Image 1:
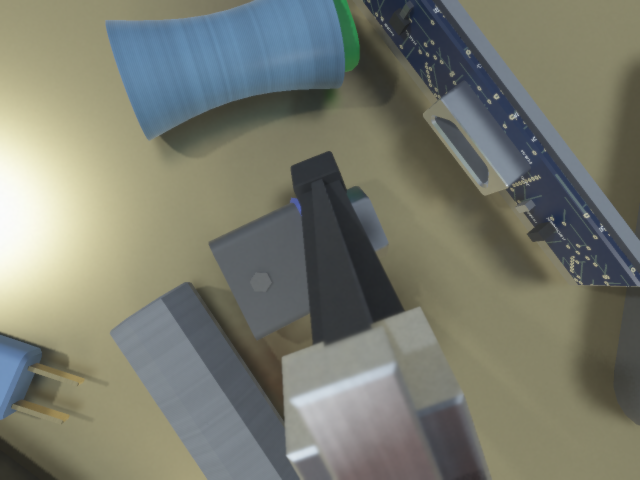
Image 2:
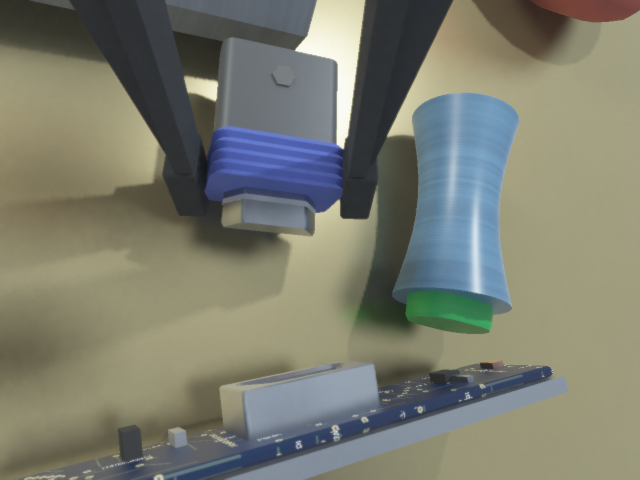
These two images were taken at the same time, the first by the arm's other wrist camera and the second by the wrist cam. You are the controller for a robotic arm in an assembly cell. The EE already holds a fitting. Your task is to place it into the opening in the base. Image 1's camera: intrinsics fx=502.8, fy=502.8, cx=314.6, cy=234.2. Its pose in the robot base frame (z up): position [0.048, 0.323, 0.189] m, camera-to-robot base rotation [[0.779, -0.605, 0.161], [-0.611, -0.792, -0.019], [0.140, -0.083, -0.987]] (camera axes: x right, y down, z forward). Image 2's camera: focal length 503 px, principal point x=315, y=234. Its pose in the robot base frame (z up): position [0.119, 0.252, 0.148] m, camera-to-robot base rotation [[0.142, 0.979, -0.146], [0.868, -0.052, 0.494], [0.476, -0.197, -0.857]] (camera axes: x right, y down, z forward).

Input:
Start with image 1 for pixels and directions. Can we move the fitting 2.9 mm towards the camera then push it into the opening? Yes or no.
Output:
No. Tilt the fitting's back end 12° down in the image, pivoting on its tip. Roll it 11° counterclockwise, as seen from its back end. Then make that move, and slide it straight in.
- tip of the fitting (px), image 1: x=376, y=220
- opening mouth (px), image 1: x=462, y=149
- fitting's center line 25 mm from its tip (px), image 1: x=311, y=252
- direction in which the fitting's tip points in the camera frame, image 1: [0.89, -0.44, 0.14]
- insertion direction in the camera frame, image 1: [0.78, -0.61, 0.16]
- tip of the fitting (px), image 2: x=271, y=228
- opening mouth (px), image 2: x=297, y=374
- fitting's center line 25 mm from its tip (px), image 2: x=275, y=146
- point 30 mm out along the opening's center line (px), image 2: x=282, y=261
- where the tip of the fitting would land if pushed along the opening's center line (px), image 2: x=290, y=374
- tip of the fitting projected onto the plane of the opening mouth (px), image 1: x=460, y=153
